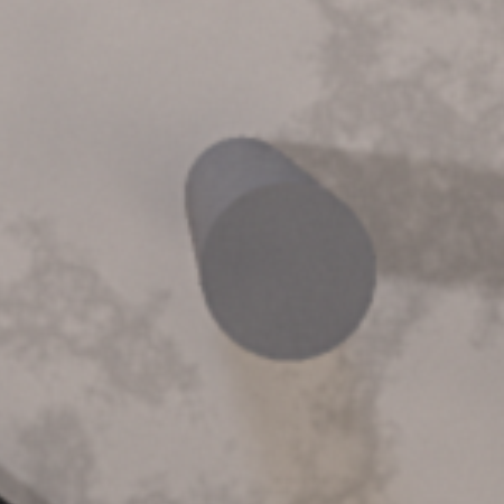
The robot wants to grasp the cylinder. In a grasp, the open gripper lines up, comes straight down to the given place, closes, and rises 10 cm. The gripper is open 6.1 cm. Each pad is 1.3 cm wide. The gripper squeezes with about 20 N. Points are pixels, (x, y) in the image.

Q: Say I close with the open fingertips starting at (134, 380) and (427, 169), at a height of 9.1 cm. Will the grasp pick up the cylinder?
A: Yes.
